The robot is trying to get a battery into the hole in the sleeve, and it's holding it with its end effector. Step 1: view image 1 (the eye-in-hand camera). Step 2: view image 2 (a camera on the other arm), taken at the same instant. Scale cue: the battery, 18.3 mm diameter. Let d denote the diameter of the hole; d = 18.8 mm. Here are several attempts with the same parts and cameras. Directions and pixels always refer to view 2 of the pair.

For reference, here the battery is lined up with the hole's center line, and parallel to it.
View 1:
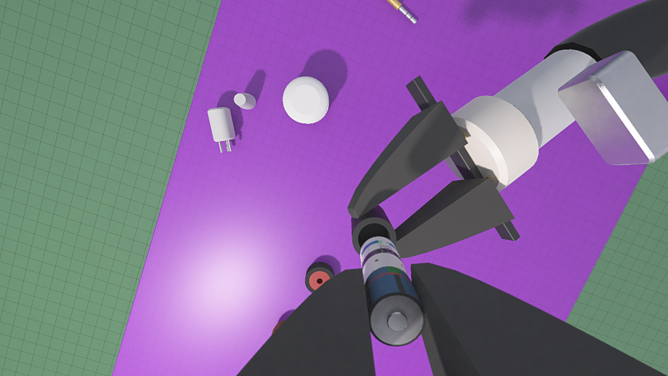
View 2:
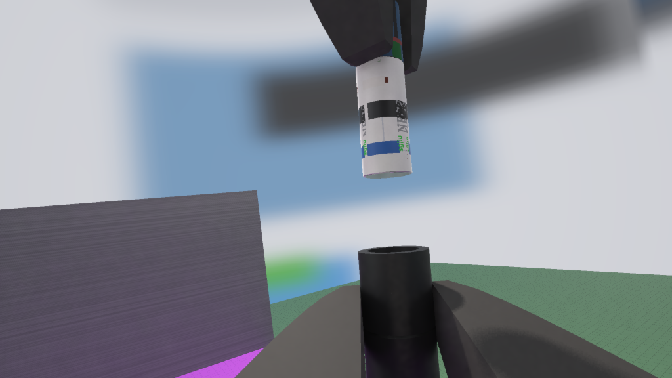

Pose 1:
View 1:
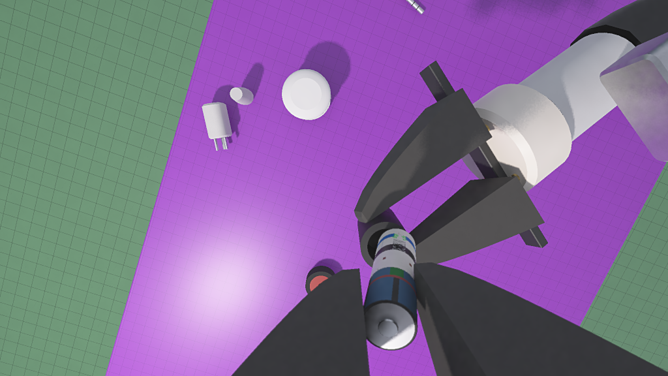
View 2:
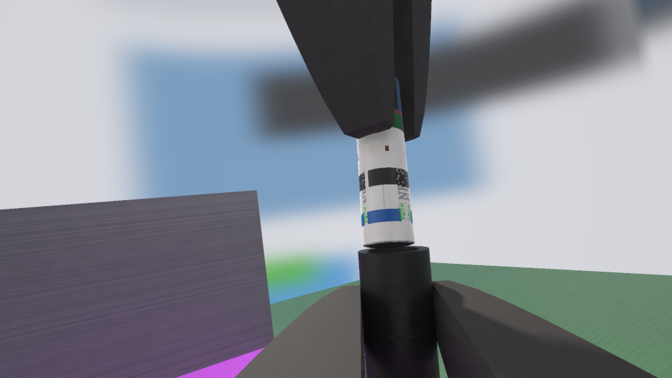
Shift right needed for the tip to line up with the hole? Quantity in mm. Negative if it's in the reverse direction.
1.4
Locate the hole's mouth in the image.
(393, 249)
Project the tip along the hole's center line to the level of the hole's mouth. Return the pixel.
(389, 251)

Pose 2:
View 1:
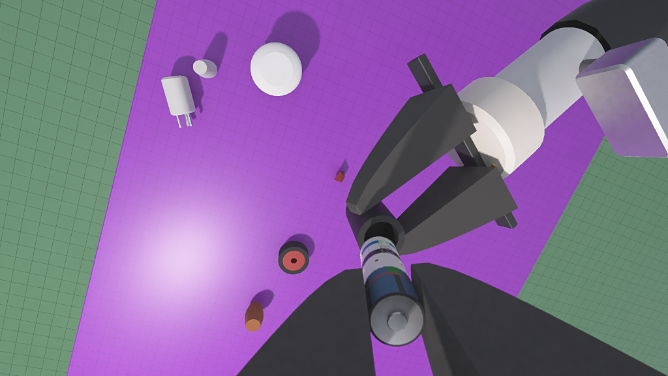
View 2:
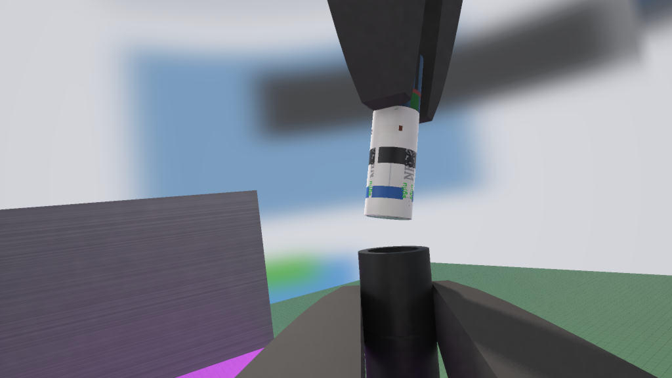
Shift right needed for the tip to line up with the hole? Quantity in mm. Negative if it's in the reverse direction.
1.1
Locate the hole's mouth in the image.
(393, 249)
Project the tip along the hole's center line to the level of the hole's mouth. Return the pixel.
(389, 248)

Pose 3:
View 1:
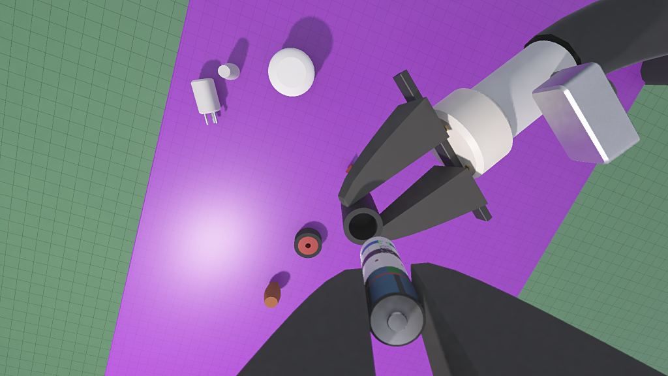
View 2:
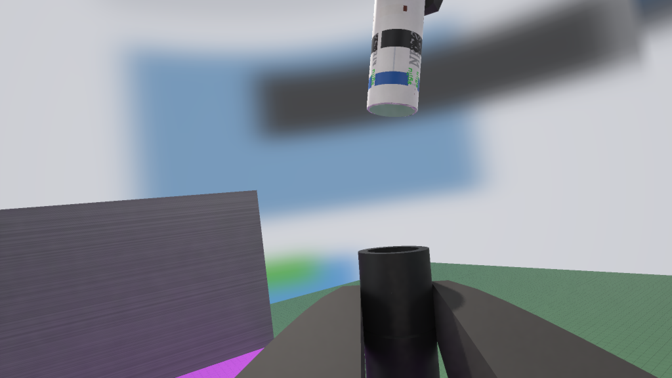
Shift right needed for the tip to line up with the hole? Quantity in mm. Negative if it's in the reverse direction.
-3.4
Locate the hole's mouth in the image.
(393, 249)
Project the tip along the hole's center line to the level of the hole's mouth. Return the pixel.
(402, 250)

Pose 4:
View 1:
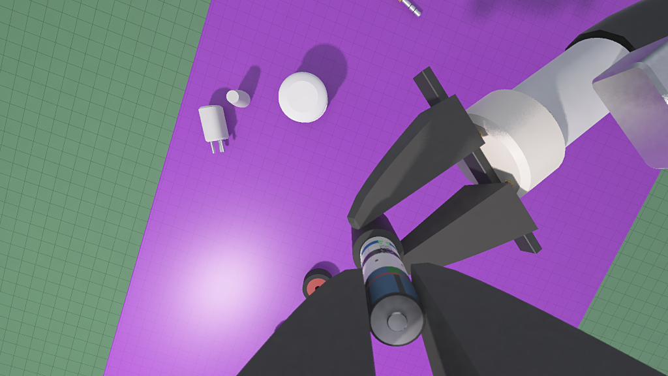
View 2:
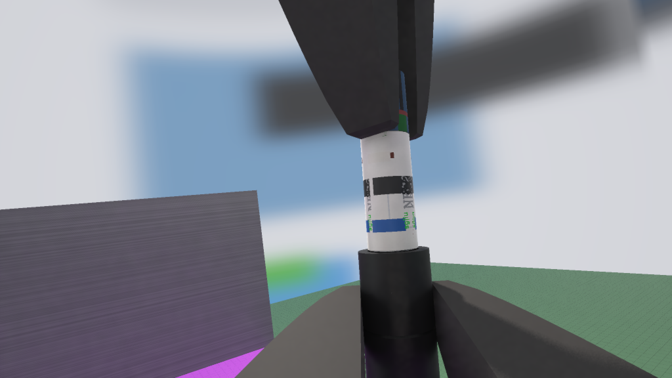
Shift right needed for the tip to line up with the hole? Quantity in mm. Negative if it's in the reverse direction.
0.1
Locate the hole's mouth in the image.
(393, 249)
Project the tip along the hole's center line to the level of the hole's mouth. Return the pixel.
(392, 249)

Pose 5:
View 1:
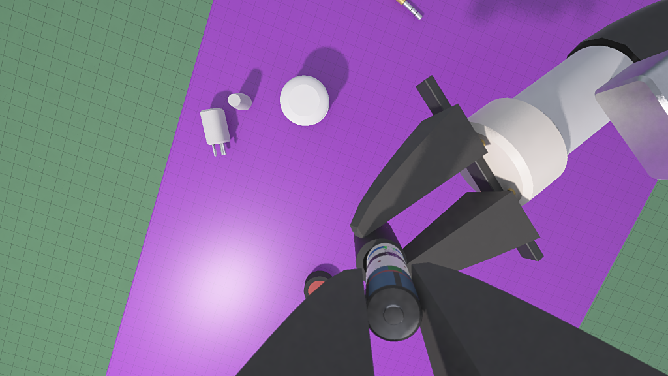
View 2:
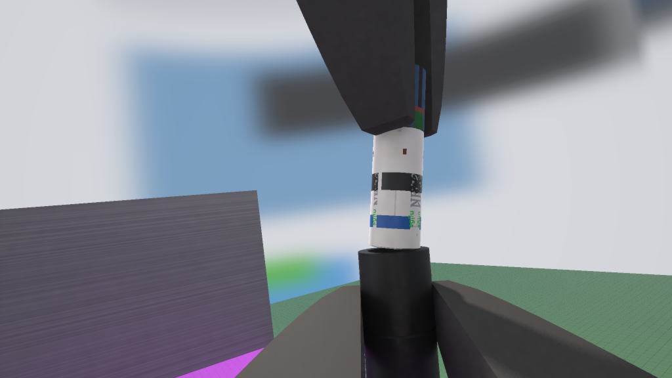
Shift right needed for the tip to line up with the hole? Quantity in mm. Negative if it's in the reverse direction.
-0.5
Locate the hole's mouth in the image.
(393, 249)
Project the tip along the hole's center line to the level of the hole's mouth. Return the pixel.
(394, 250)
